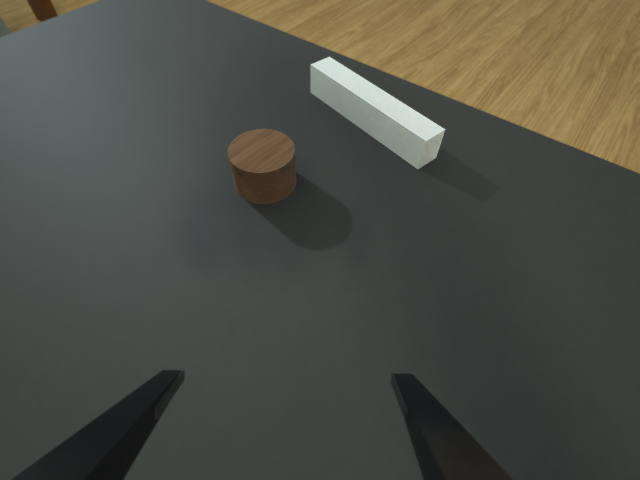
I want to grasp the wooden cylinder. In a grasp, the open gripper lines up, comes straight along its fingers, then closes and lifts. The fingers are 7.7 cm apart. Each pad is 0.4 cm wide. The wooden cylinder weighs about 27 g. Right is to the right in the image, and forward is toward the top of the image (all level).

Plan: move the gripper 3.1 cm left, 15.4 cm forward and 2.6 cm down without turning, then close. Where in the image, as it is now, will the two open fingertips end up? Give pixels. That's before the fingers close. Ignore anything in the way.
(196, 154) and (313, 156)

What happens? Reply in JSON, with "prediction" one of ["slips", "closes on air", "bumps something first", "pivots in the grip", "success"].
{"prediction": "success"}

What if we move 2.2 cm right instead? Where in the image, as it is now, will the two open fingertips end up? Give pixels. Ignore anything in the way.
(243, 374) and (449, 377)

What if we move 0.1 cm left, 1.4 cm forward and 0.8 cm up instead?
(184, 330) and (387, 333)

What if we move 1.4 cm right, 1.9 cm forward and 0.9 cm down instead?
(233, 335) and (415, 338)

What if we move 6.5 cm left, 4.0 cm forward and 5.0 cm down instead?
(103, 328) and (247, 330)

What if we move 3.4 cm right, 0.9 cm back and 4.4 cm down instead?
(282, 428) and (453, 430)

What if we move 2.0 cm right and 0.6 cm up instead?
(235, 369) and (447, 372)

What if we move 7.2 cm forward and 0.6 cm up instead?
(213, 216) and (376, 219)
